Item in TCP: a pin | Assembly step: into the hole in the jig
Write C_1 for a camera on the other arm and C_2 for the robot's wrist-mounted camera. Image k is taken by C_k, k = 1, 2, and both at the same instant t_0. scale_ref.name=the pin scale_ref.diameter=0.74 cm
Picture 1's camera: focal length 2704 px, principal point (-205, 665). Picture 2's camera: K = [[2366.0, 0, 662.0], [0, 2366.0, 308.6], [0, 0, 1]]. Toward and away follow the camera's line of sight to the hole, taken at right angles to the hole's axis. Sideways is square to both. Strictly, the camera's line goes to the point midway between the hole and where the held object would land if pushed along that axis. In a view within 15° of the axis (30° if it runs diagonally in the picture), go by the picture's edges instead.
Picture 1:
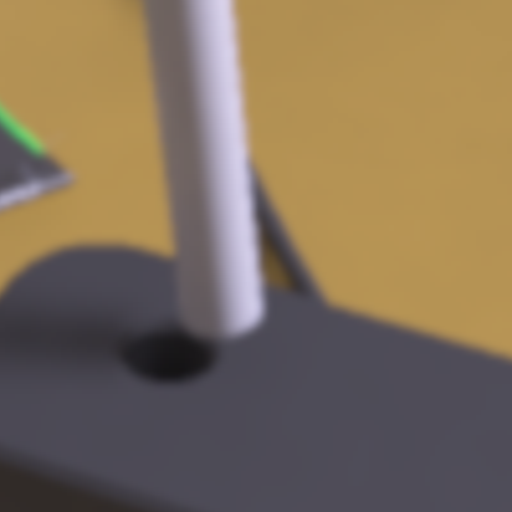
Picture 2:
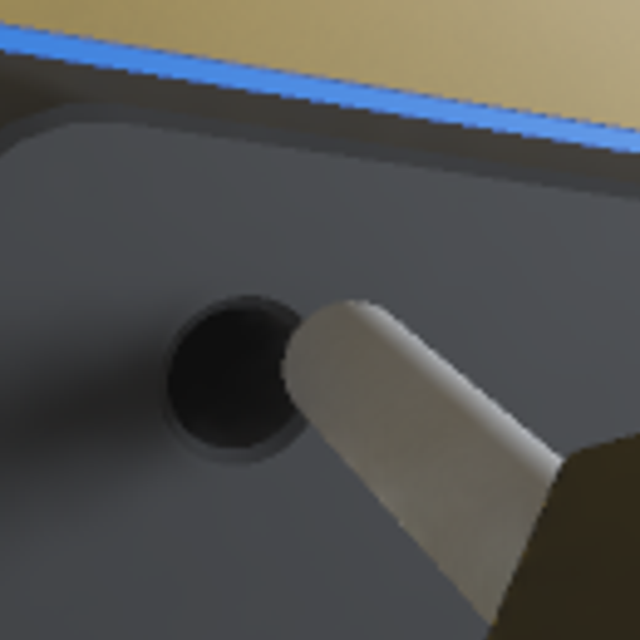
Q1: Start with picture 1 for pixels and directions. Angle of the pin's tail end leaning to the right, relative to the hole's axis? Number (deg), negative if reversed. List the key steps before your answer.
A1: Leading end at (221, 312)
30 mm back along its center line: (190, 38)
If it were straight, that would be at (239, 39)
The difference has a component of 49.0 px to the left
At about 11.58 px/mm, that's 49.0 / 11.58 = 4.2 mm
Its tail end leans asin(4.2 / 30) = 8° that way, so its leading end points to the right
So: -8
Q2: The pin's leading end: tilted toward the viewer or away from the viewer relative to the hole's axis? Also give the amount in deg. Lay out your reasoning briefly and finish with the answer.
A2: If it were straight, the pin would be seen about 52° from end-on
It's seen about 53° from end-on
Its tail end leans 53 - 52 = 1° away from the viewer, so its leading end points toward the viewer
So: 1 degree toward
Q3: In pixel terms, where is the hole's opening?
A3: (167, 350)
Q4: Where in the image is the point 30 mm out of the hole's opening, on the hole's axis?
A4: (180, 84)
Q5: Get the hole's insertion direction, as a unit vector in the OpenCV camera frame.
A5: [0.06, 0.70, 0.71]
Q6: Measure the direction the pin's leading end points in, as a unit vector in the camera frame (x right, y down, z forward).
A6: [0.20, 0.71, 0.68]
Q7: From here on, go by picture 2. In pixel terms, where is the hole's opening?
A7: (242, 381)
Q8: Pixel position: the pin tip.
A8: (347, 365)
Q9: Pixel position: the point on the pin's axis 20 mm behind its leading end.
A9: (448, 462)
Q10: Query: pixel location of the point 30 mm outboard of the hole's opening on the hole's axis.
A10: (462, 520)
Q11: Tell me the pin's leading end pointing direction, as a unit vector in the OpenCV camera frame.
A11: [-0.37, -0.22, 0.90]
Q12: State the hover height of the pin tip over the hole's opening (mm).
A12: 4.5
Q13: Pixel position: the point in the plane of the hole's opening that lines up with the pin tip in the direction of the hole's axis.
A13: (318, 348)
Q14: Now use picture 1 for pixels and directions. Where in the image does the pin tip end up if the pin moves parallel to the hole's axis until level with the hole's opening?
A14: (218, 349)
